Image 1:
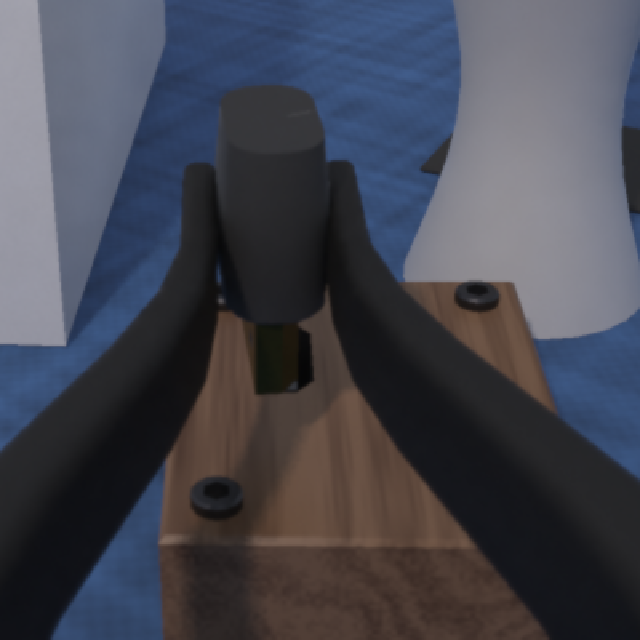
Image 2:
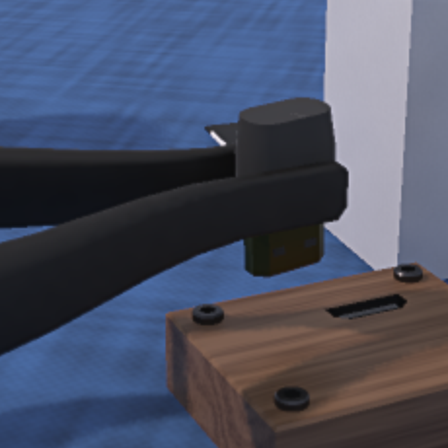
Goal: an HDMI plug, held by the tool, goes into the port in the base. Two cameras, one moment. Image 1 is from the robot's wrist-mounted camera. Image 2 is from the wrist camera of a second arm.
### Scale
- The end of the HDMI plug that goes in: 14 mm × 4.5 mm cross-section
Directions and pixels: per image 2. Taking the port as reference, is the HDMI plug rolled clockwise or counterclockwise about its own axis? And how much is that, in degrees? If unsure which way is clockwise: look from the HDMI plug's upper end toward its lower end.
6 degrees counterclockwise

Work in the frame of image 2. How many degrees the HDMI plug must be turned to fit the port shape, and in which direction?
6° clockwise

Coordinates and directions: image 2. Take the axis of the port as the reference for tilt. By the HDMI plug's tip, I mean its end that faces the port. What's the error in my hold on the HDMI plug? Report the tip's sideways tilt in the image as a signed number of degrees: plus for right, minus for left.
2°

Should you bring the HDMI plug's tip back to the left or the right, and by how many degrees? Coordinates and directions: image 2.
The left, 2°

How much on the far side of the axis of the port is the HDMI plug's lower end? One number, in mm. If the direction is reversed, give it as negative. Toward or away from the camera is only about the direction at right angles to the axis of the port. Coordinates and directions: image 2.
-5

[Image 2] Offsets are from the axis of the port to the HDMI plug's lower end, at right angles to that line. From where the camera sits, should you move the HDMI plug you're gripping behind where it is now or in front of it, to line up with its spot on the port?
Behind

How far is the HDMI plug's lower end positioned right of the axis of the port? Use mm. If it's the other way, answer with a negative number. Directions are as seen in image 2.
-14

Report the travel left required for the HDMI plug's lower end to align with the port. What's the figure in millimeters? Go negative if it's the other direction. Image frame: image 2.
-14

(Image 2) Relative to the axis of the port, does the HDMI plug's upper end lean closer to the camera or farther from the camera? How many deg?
1 degree closer

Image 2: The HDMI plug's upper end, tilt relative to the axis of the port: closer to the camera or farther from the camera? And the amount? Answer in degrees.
1 degree closer

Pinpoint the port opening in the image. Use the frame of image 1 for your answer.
(289, 356)

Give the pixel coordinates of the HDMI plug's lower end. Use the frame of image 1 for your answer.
(269, 355)

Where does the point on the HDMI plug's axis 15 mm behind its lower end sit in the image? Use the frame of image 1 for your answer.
(270, 229)

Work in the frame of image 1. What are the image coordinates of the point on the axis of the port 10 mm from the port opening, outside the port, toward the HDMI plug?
(290, 281)

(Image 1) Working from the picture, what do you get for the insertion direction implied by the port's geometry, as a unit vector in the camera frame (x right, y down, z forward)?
[0.04, 0.88, 0.47]

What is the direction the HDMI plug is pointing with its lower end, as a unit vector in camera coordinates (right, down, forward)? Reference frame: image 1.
[0.04, 0.86, 0.51]

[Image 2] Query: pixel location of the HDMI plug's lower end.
(287, 265)

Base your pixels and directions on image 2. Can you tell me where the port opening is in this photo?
(369, 307)

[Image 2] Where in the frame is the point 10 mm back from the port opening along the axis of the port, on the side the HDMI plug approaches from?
(371, 254)

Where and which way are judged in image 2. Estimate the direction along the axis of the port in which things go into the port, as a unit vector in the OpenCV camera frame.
[-0.03, 0.91, 0.41]

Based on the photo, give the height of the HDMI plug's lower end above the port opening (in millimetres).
10

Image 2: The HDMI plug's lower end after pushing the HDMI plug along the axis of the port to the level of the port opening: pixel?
(286, 317)

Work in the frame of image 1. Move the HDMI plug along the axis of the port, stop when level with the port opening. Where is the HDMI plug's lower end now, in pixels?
(269, 431)
